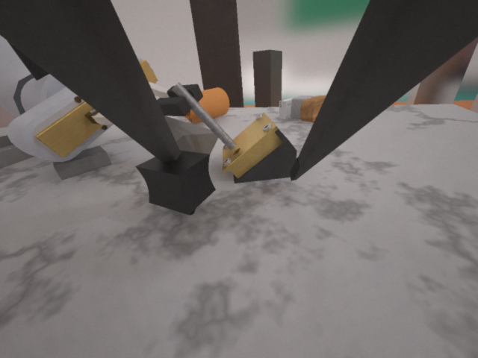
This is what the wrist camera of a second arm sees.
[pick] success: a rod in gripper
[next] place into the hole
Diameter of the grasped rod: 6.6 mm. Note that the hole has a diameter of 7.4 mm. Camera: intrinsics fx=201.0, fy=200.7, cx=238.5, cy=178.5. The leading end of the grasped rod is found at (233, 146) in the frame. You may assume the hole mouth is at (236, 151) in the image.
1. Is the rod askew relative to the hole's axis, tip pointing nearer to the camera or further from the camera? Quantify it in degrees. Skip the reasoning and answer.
further, 2°
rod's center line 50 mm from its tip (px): (181, 92)
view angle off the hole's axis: 72°
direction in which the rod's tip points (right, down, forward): [0.65, 0.63, 0.43]

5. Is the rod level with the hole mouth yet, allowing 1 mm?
no
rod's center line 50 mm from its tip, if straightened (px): (181, 92)
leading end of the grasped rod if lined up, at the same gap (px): (233, 148)
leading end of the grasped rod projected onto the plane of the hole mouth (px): (236, 150)
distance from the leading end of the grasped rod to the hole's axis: 1.6 mm
